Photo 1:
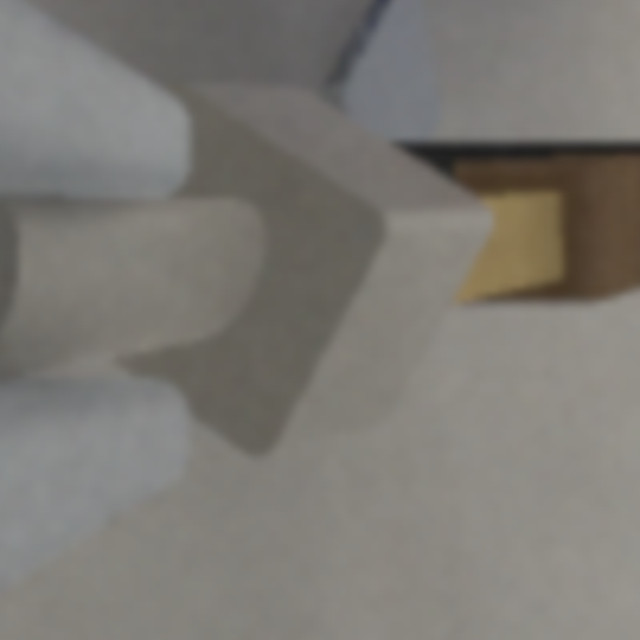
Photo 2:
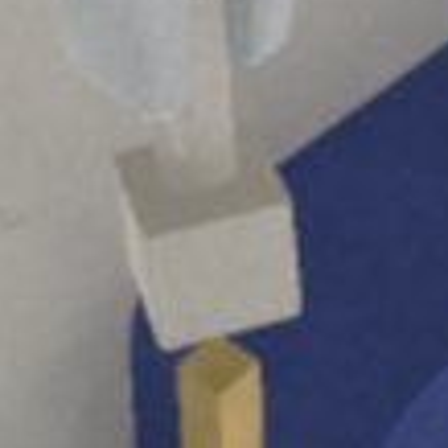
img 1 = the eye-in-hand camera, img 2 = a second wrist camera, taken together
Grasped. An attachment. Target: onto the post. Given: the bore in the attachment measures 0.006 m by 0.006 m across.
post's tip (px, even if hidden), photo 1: [404, 253]
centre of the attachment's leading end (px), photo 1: [338, 257]
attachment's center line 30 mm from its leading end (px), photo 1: [19, 289]
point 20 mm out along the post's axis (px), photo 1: [277, 274]
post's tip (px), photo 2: [218, 363]
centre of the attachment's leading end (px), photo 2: [213, 288]
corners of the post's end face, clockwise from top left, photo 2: [177, 365], [216, 332], [259, 361], [219, 395]
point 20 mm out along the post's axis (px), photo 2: [211, 214]
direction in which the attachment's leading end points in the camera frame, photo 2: [0.12, 0.86, 0.49]
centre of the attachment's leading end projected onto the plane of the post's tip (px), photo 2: [217, 359]
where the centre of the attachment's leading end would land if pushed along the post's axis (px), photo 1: [397, 248]

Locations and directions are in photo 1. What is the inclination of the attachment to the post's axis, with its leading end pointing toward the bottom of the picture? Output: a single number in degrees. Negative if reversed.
1

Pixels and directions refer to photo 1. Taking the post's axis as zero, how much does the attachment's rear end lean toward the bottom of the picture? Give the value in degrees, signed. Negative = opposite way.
-1

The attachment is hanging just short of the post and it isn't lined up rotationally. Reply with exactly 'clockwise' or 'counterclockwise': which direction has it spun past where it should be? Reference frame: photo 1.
clockwise

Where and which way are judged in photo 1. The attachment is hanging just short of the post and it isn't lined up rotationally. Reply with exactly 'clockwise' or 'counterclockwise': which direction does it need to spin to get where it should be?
counterclockwise

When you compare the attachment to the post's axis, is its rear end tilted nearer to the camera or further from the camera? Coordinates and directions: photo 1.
further

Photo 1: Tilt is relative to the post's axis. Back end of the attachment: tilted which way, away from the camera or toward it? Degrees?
Away from the camera, 6°
